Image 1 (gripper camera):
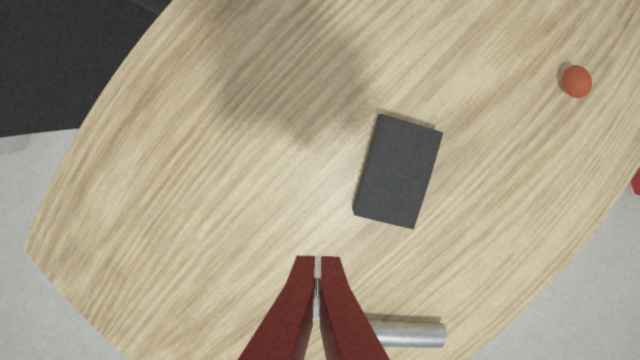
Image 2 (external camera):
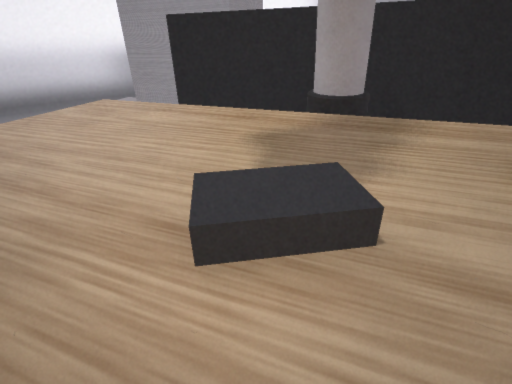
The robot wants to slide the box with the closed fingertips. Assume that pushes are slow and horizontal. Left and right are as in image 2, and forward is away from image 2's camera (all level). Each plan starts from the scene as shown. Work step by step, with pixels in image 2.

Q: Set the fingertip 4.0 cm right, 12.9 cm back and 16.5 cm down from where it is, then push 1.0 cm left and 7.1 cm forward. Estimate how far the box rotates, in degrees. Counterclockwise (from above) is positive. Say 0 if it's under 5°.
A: Center of mass: [277, 206]
Path: [288, 303] to [257, 201]
Looking along the push, its line passes 1.1 cm left of the center of mass.
Pushing on the left turns it clockwise.
Answer: -16

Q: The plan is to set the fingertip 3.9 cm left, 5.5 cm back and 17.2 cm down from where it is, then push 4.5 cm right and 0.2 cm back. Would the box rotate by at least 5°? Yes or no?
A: Center of mass: [277, 206]
Path: [139, 210] to [217, 210]
The line of the push goes through the center of mass.
That leaves almost no lever to turn it.
Answer: No

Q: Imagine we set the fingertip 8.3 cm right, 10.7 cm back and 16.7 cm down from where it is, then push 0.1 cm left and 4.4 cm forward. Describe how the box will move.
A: Center of mass: [277, 206]
Path: [390, 263] to [355, 207]
Looking along the push, its line passes 4.2 cm right of the center of mass.
Pushing on the right turns it counterclockwise.
Answer: It slides, and turns counterclockwise by about 20° (seen from above).
